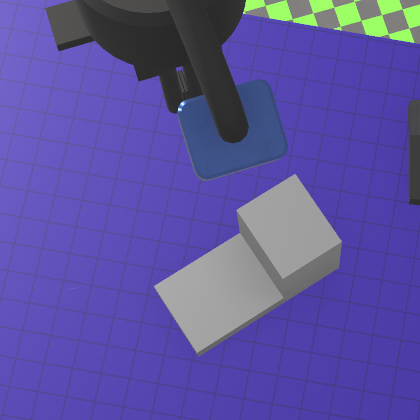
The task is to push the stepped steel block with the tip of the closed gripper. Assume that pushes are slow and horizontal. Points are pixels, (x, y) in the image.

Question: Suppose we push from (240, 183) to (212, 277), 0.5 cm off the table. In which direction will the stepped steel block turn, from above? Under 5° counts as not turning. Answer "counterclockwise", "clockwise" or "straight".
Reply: counterclockwise
